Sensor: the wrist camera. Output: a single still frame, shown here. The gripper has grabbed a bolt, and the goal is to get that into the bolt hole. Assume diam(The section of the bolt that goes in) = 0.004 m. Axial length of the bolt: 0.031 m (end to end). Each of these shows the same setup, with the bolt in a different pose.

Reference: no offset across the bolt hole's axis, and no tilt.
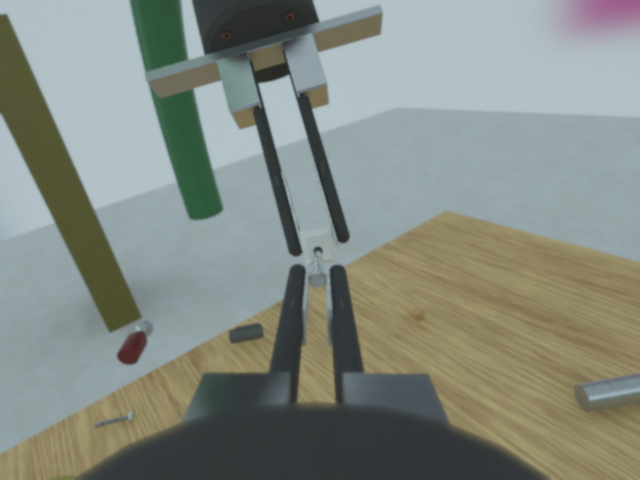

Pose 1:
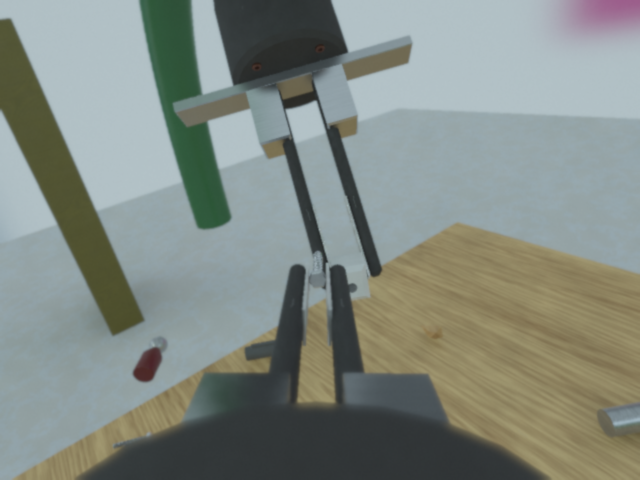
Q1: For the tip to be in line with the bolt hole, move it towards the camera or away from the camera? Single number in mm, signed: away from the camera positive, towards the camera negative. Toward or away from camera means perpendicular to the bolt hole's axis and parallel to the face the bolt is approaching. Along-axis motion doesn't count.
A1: 17.8
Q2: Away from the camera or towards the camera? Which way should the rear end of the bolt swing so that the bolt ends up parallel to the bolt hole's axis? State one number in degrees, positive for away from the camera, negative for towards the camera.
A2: 0
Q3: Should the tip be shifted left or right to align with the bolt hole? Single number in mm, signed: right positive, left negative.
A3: 13.9
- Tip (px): (317, 255)

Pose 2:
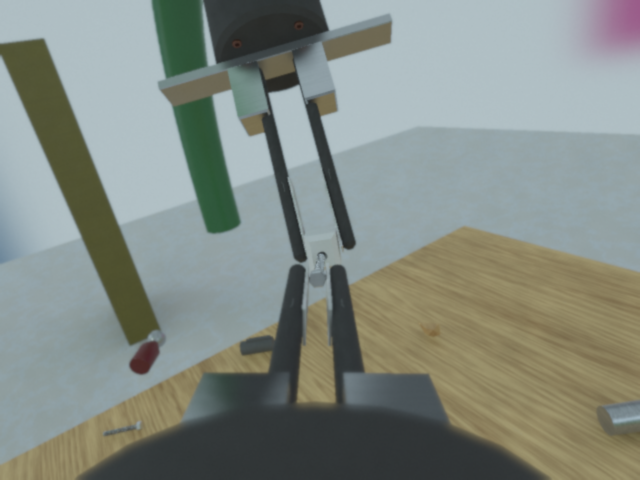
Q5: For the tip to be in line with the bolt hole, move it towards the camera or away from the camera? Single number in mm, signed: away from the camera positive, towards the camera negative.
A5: 0.0
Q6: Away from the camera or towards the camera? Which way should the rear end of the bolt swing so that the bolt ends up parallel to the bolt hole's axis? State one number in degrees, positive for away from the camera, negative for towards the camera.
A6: 0
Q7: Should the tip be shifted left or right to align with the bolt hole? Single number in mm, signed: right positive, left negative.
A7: 0.4
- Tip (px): (321, 257)

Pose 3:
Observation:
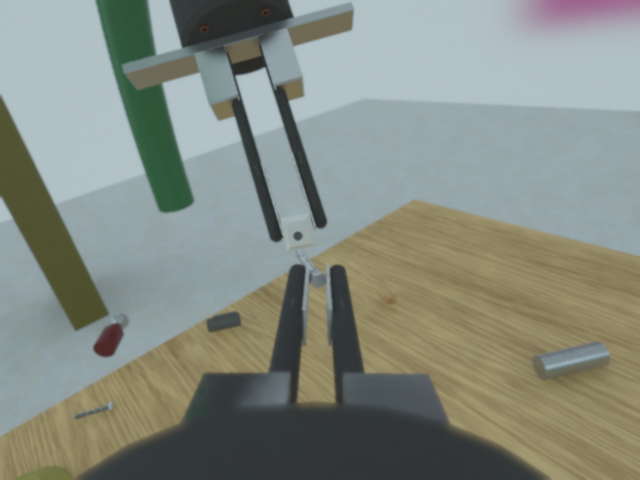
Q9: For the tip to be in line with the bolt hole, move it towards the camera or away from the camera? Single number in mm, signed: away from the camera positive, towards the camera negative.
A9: -1.3
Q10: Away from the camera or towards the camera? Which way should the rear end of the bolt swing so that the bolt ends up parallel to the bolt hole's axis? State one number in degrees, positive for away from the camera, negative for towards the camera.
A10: -4
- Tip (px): (299, 252)

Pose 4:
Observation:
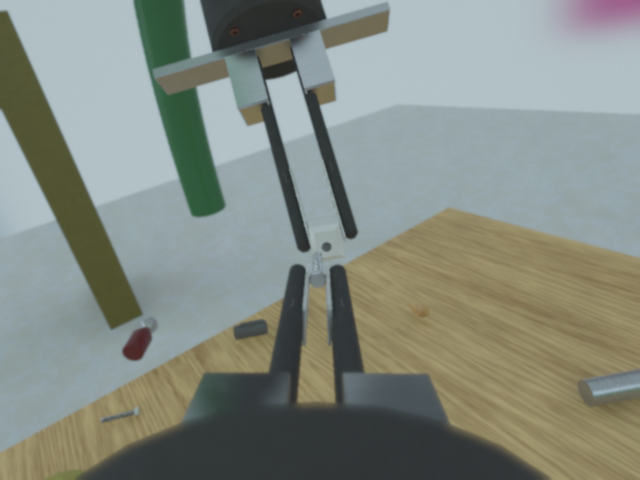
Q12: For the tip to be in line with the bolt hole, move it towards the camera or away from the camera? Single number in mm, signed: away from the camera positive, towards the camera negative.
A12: -1.1
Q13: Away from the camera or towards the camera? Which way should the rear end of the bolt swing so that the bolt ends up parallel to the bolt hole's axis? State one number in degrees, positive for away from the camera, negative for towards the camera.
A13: 0
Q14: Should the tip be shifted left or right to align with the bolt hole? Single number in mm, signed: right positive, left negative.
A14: 4.1
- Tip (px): (317, 255)

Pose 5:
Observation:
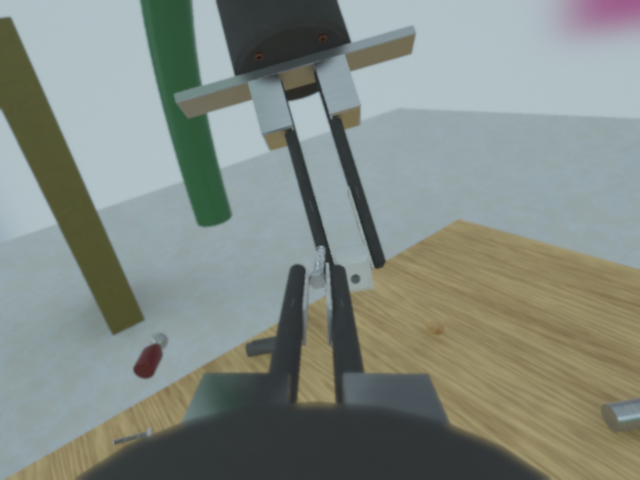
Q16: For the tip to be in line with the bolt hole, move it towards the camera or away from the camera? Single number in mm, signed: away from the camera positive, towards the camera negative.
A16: 16.3
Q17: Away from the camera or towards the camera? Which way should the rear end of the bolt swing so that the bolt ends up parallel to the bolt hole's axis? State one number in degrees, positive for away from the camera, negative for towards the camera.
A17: -6
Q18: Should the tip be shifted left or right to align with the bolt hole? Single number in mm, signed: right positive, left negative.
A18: 13.5
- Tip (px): (321, 249)

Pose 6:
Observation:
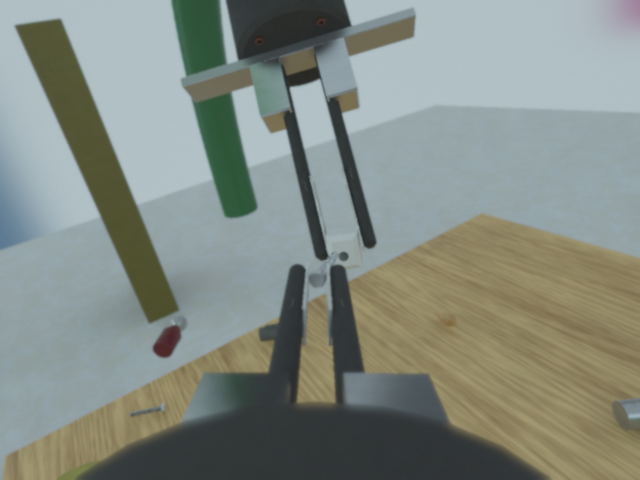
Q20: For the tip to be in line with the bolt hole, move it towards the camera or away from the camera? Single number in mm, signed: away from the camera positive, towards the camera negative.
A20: 2.5
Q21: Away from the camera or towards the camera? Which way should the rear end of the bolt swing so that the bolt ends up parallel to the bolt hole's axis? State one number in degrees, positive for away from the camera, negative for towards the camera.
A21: -2
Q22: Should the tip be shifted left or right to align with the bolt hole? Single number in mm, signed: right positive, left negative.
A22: 3.9
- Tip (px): (335, 255)

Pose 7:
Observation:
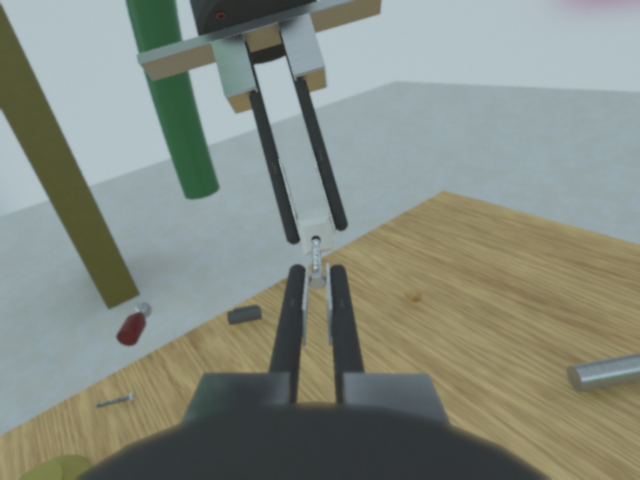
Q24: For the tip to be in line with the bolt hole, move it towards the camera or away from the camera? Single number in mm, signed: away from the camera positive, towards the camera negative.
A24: 1.4
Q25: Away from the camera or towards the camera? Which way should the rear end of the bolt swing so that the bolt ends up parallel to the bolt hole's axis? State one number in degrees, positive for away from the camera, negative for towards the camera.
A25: -10
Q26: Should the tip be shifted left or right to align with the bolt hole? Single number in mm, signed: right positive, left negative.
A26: 0.2
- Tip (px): (315, 242)
